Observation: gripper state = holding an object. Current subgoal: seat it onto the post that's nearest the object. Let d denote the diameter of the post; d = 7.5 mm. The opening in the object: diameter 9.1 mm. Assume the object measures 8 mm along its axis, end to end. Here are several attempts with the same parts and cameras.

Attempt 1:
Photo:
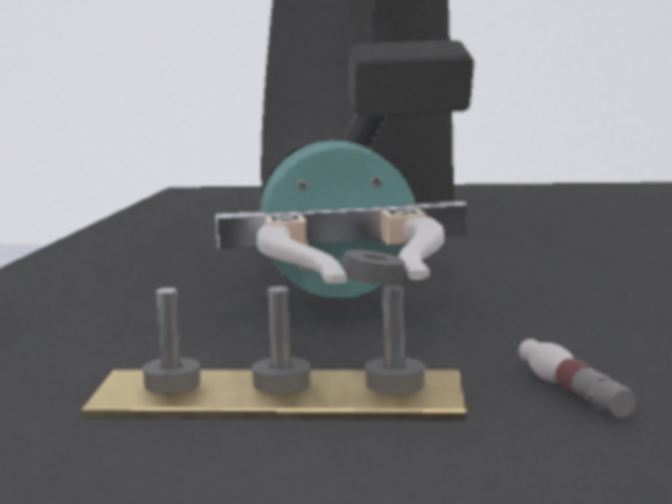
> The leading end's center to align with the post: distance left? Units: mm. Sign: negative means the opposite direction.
-7.7
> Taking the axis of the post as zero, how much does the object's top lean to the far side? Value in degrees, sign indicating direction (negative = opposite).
+2
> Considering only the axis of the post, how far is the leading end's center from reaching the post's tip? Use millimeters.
4.4 mm

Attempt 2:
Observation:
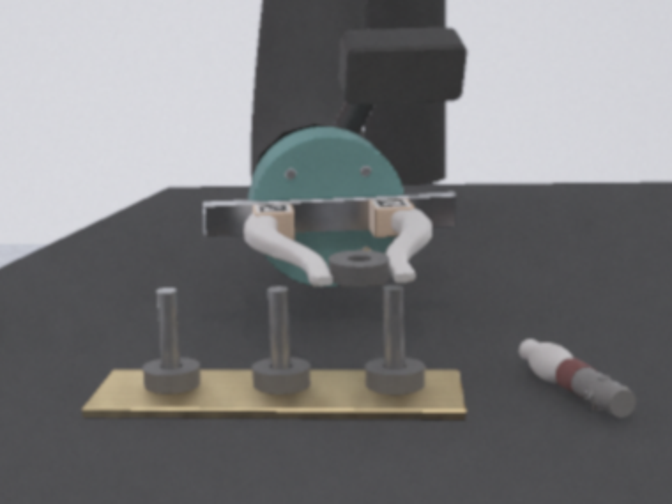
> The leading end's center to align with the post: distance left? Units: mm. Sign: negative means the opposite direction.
-12.3
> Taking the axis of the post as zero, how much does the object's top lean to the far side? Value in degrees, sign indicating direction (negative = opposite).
-3
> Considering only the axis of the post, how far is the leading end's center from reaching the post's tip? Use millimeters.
4.7 mm

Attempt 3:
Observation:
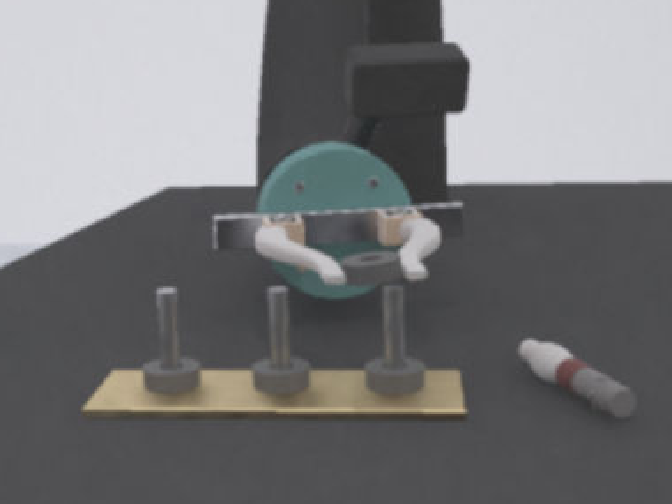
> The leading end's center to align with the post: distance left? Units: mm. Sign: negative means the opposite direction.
-7.3
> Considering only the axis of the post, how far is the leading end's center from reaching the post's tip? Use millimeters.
3.3 mm

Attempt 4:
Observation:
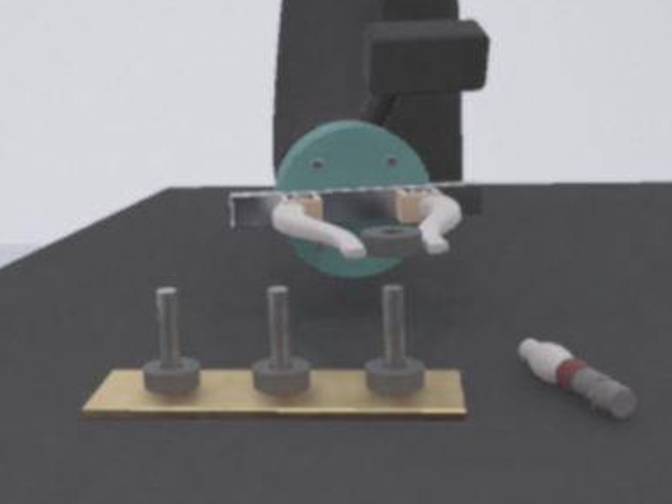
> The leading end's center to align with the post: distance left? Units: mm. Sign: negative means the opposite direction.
0.0
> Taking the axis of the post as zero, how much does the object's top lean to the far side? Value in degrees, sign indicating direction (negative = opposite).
0
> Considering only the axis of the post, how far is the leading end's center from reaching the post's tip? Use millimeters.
13.6 mm

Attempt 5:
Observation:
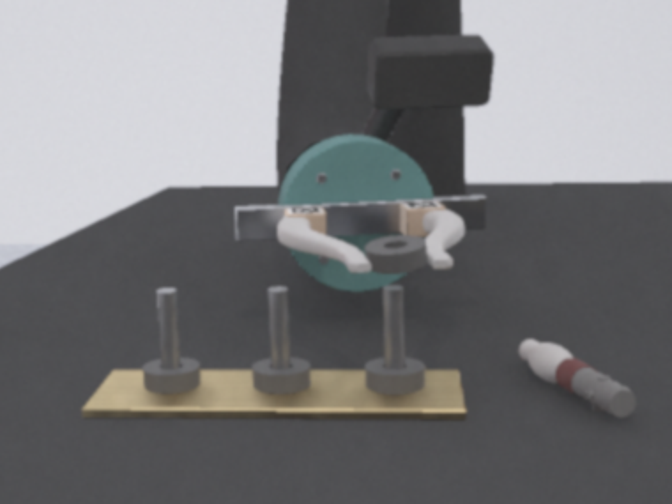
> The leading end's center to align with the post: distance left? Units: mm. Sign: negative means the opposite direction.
+1.9
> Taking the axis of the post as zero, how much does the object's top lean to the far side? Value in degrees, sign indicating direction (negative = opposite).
-6
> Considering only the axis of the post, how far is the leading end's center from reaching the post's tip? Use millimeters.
8.6 mm

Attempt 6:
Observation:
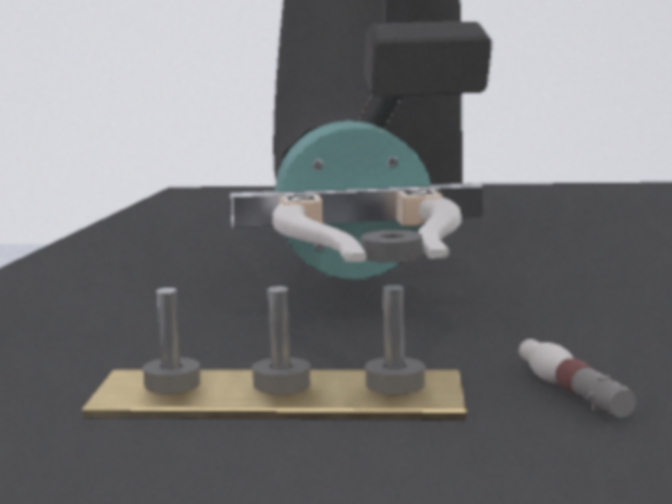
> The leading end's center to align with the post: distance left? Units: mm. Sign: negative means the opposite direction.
+0.1
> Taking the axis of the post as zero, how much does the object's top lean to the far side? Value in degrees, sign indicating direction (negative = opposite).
0
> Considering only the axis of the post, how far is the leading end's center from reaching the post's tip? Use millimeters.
12.0 mm
